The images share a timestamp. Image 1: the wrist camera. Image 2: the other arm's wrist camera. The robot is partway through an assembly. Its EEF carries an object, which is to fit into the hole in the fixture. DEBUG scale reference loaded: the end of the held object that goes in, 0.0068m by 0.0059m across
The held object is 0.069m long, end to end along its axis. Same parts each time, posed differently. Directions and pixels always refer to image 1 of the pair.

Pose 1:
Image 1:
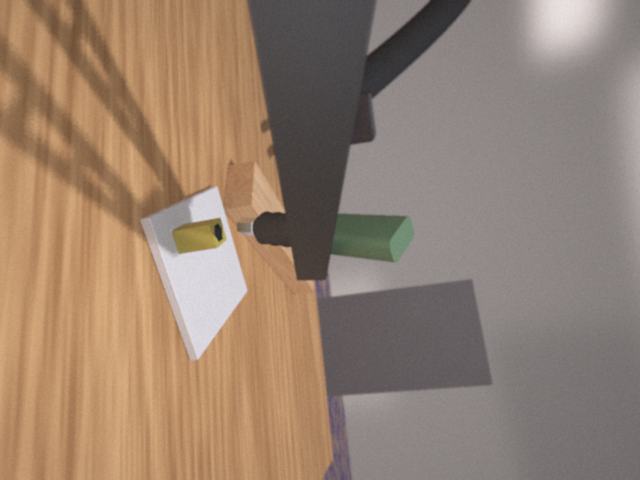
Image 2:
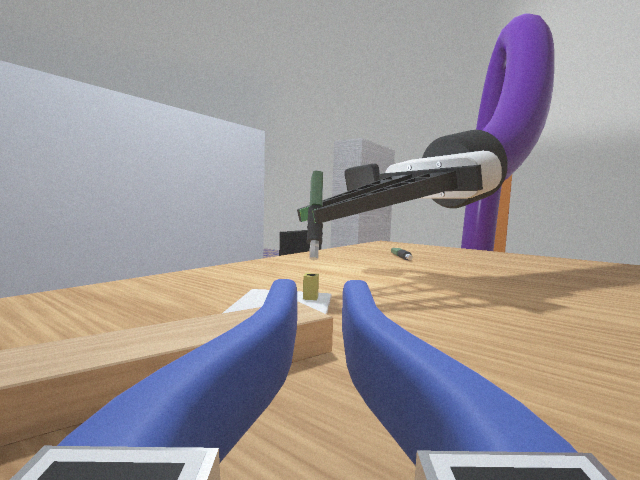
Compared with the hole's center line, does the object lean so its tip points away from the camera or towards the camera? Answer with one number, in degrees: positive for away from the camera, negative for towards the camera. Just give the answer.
29
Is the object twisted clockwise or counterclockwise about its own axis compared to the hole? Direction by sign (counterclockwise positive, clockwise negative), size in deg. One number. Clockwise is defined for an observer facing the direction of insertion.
16
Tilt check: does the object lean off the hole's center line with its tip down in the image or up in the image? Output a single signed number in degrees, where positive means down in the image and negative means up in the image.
-9
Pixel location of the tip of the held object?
(242, 226)
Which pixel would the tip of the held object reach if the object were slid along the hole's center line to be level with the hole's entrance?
(216, 230)
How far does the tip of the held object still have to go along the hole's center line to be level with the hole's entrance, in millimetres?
11.1 mm

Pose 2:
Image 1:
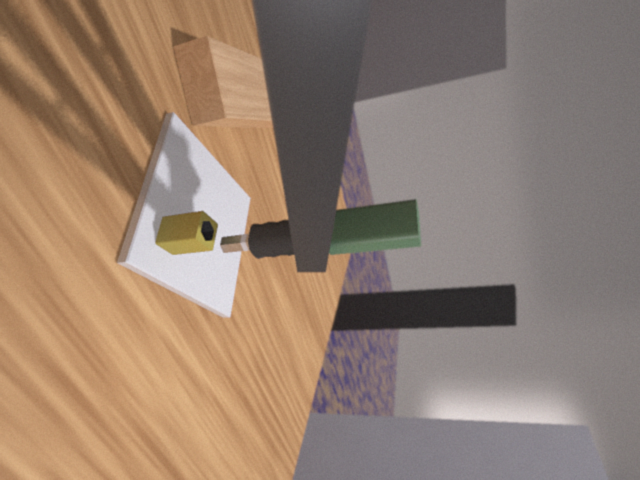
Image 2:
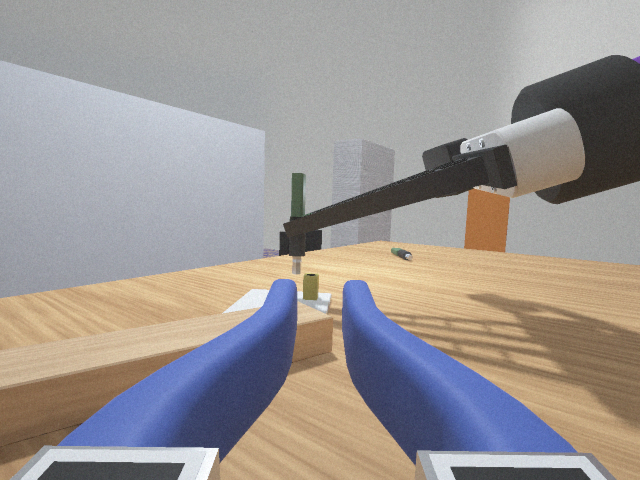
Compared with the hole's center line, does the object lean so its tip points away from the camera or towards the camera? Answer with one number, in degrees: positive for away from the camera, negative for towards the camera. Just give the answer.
0
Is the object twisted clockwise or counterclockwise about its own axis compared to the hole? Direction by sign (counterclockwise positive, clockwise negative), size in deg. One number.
-1
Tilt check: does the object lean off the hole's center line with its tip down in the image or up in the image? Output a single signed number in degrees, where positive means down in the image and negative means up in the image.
0
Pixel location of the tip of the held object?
(224, 244)
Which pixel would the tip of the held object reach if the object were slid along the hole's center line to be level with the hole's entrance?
(224, 244)
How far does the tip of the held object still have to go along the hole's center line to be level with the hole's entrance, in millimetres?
0.3 mm
